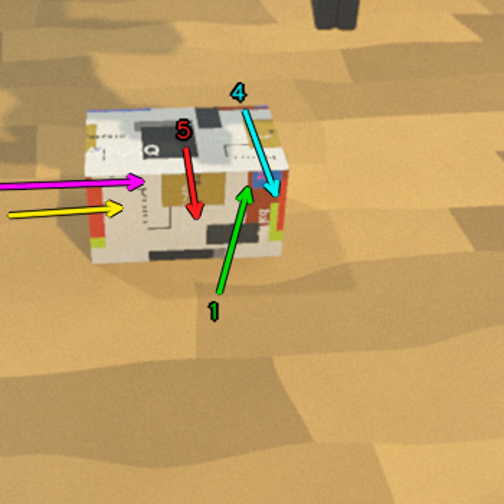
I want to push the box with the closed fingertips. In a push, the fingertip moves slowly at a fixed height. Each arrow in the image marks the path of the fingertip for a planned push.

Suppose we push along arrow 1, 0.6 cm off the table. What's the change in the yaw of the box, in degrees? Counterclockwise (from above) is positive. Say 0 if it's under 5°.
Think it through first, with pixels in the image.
The push goes from (219, 292) to (247, 189).
In the image, it goes mostly up.
The center of mass is at (182, 182). Projected to the push's height, it's at (182, 211).
The push's line passes right of the center of mass.
Pushing up, right of the center of mass, turns it counterclockwise.
Answer: 44
